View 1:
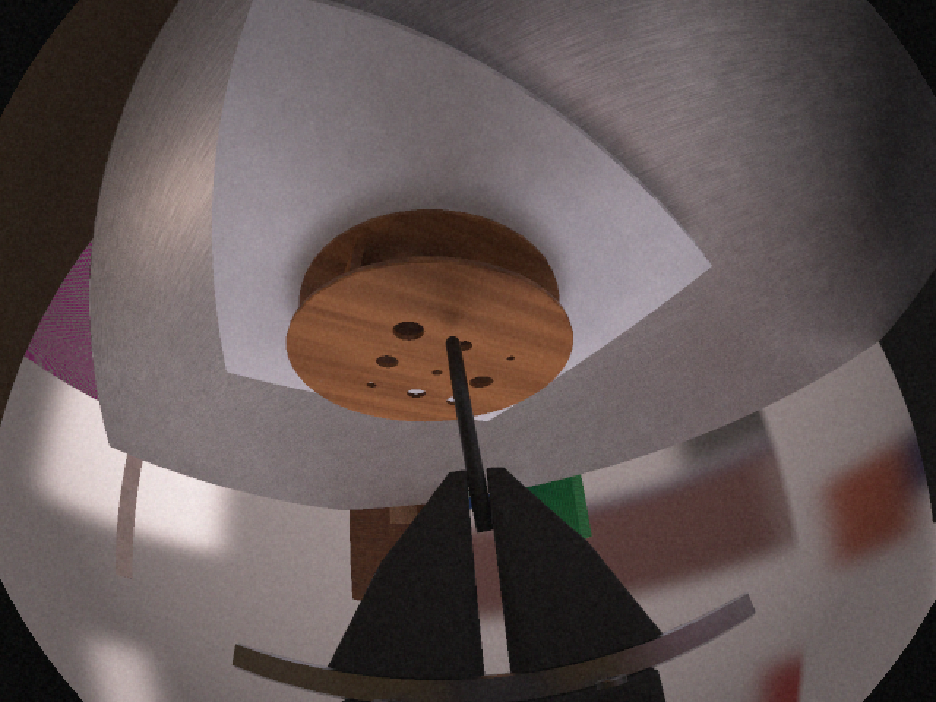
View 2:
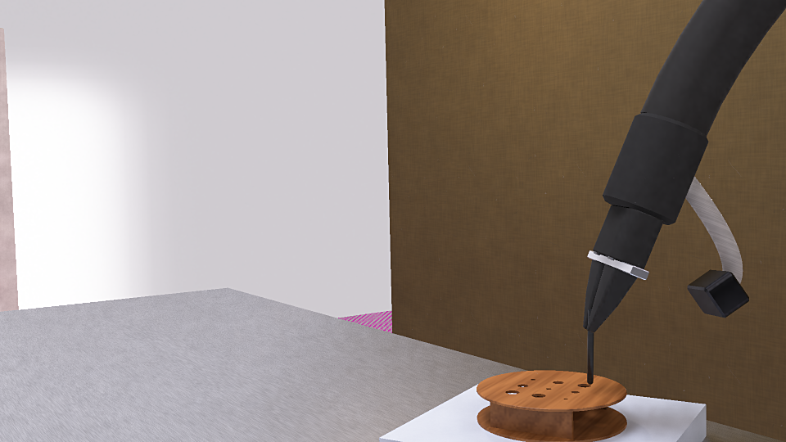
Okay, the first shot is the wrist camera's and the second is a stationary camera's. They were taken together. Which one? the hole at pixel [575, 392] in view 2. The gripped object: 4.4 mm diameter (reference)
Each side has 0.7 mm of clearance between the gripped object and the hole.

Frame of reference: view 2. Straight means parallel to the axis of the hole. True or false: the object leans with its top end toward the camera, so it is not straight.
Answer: True
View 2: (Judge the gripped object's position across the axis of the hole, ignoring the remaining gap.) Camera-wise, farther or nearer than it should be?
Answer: Farther
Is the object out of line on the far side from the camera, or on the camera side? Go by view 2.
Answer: On the far side from the camera, 6.3 mm.
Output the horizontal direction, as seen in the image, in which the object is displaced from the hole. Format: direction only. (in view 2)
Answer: right
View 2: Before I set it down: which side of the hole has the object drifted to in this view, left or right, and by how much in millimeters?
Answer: Right, 10.5 millimeters
